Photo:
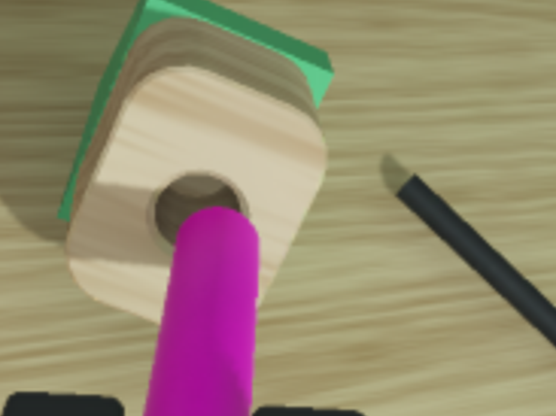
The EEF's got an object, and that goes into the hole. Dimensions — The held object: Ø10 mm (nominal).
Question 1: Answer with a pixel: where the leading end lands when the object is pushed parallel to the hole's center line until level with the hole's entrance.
(217,236)
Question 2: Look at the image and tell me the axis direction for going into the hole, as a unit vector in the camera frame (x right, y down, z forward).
[-0.09, -0.46, 0.88]
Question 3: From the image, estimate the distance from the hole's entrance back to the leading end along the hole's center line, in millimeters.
2.6
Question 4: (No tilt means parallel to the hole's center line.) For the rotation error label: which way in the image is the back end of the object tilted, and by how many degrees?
Left, 5°
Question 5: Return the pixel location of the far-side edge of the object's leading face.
(219,282)
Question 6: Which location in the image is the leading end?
(218,245)
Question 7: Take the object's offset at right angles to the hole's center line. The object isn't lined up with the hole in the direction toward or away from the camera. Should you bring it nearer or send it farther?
Nearer
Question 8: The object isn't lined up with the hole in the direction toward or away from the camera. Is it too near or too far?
Too far
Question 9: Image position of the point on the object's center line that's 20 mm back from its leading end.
(208,327)
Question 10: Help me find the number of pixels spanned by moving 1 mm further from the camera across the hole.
7.6
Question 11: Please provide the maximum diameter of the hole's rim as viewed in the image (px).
87
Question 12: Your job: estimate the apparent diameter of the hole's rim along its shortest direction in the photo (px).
79
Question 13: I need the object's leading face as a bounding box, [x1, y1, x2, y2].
[176, 207, 260, 282]
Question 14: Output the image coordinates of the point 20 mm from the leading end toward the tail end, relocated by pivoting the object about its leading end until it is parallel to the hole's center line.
(223,327)
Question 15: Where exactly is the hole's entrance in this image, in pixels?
(198,217)
